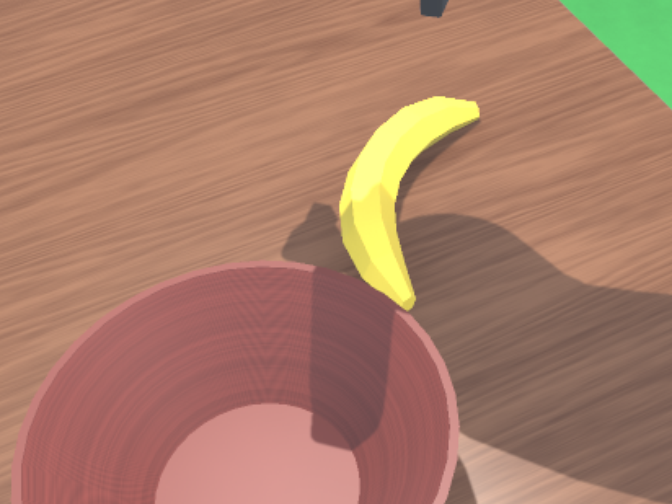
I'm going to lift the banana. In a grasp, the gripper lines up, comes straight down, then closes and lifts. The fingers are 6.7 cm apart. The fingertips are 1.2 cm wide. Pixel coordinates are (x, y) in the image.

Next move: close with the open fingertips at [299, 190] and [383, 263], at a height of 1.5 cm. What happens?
A finger hits the banana on the way in.
